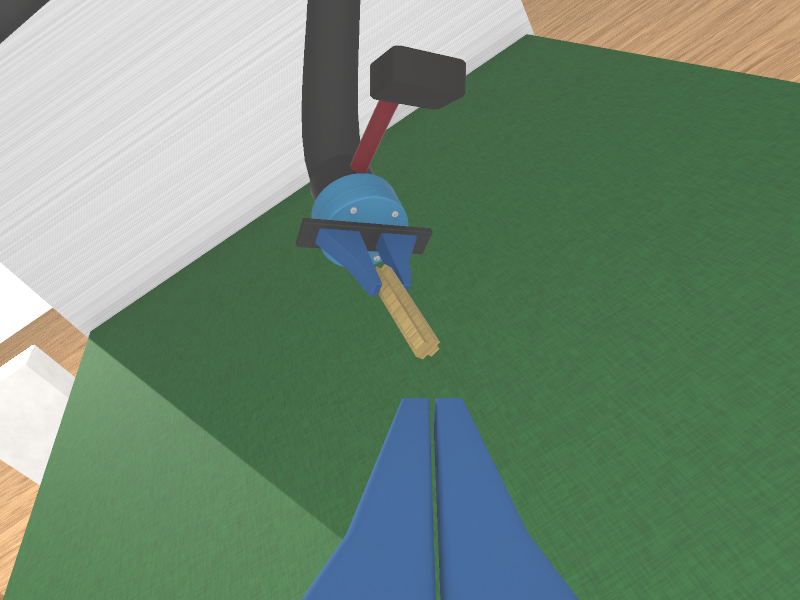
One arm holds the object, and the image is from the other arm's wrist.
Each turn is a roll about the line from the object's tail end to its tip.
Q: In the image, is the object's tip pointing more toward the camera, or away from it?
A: toward

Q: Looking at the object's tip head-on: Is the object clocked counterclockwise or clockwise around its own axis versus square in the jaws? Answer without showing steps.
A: clockwise

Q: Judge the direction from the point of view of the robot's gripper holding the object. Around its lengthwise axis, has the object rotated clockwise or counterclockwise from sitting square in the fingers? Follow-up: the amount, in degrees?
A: counterclockwise, 26°

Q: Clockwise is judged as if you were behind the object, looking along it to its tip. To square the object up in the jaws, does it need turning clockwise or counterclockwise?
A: clockwise

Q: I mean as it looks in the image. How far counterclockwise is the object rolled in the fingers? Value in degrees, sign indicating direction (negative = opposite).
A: -26
